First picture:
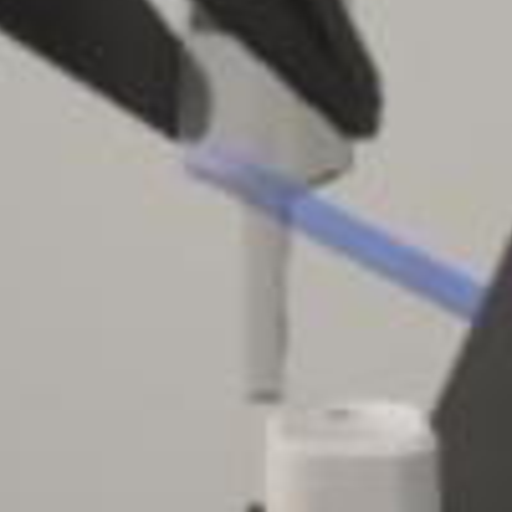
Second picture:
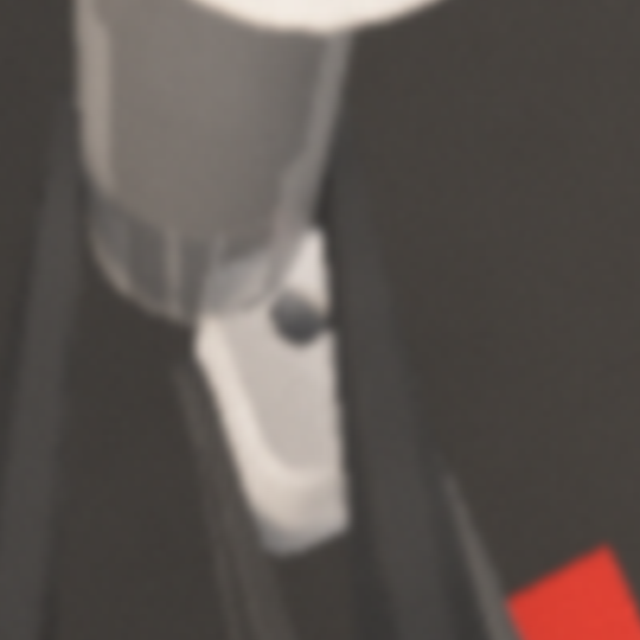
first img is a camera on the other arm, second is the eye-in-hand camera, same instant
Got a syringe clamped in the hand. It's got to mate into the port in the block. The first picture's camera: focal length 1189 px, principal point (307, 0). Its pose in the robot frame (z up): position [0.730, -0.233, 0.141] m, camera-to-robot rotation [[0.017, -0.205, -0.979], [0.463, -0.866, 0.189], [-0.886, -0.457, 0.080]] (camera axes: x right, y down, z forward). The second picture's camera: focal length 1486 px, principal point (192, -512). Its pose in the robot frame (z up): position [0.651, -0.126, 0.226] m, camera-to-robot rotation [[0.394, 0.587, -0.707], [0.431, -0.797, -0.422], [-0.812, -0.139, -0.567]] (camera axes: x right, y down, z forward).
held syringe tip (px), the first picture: (264, 398)
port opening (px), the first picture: (352, 414)
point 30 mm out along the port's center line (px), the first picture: (351, 120)
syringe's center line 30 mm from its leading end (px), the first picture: (265, 116)
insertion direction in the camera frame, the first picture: [0.00, 0.99, -0.14]
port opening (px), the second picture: (299, 315)
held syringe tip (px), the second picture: (190, 300)
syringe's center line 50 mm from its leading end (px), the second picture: (210, 53)
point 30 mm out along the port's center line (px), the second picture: (328, 185)
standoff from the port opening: 0.7 mm
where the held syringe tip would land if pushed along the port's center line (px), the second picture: (190, 303)
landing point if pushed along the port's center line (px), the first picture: (264, 405)
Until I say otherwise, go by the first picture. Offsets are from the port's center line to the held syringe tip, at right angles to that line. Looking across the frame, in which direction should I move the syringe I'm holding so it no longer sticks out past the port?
To the right.
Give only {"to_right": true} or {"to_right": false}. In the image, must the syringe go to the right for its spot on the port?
{"to_right": true}
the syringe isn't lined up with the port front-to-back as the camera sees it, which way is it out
back, away from the camera
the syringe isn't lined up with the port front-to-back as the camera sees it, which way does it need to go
forward, toward the camera
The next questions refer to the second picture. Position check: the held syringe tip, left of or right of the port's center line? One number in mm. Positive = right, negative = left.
-10.4
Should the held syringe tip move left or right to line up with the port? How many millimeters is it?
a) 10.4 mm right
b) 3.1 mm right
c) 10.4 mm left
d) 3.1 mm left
a
